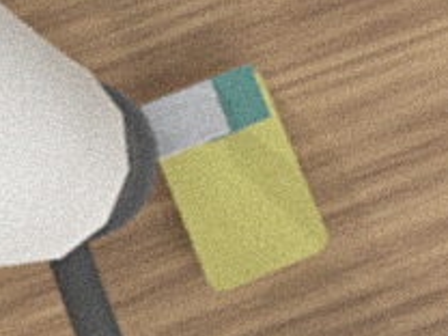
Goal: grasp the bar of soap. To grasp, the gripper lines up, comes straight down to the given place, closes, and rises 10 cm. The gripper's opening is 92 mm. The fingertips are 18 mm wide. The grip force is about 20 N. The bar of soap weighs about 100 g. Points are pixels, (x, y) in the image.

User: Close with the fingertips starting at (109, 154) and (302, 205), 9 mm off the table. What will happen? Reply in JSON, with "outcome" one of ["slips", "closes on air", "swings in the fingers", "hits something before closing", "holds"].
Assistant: {"outcome": "hits something before closing"}
